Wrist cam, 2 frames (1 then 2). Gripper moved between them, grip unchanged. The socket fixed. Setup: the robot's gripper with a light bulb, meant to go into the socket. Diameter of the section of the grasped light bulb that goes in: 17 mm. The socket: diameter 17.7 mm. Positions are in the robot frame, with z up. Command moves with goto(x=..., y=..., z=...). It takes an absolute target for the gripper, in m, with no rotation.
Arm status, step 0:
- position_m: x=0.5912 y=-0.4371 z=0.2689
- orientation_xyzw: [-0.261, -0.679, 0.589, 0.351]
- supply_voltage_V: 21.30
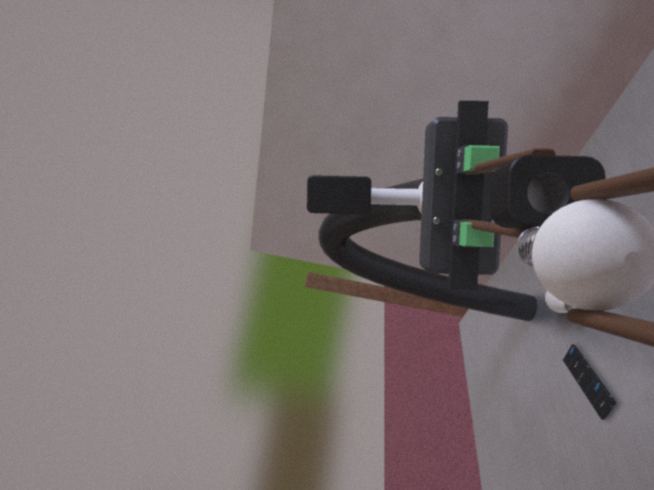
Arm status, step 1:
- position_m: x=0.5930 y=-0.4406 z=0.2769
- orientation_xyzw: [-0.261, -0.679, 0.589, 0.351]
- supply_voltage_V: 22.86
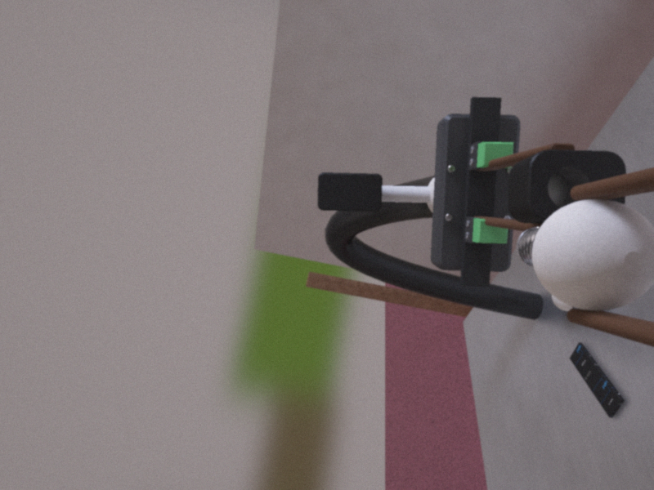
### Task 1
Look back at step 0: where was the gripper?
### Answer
x=0.5912 y=-0.4371 z=0.2689
